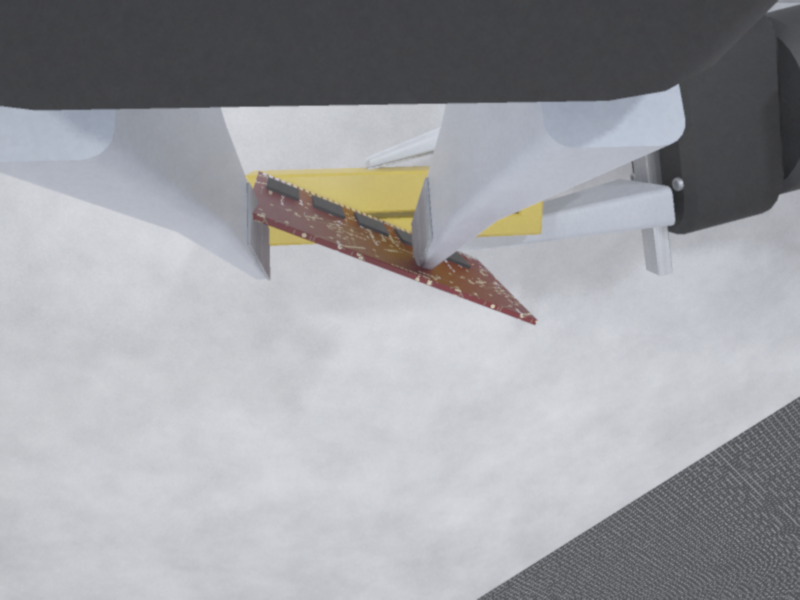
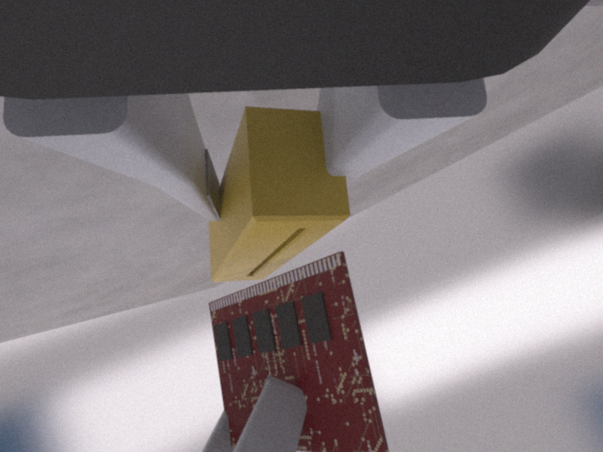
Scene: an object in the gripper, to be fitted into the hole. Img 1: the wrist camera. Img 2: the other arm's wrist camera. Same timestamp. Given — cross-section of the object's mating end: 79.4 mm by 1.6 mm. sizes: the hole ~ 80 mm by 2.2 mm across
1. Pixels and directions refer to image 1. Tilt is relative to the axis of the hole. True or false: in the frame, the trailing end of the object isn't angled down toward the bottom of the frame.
False
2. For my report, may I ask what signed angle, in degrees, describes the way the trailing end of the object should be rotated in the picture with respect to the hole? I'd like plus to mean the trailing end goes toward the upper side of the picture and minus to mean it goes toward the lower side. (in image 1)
+6°
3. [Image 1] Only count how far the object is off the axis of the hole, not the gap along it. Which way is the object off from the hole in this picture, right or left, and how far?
Left, 12.7 mm
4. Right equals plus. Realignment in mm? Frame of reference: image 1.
12.7 mm
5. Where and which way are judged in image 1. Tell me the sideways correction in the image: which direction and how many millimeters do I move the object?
Right, 12.7 mm
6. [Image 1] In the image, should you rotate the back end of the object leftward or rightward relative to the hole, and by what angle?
Leftward, 3°
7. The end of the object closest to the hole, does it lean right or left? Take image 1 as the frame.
It leans left.
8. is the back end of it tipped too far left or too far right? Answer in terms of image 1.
right
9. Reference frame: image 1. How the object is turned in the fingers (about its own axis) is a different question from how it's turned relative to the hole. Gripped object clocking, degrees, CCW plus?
-25°
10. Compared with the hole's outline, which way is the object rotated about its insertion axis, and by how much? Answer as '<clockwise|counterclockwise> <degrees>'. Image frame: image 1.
clockwise 24
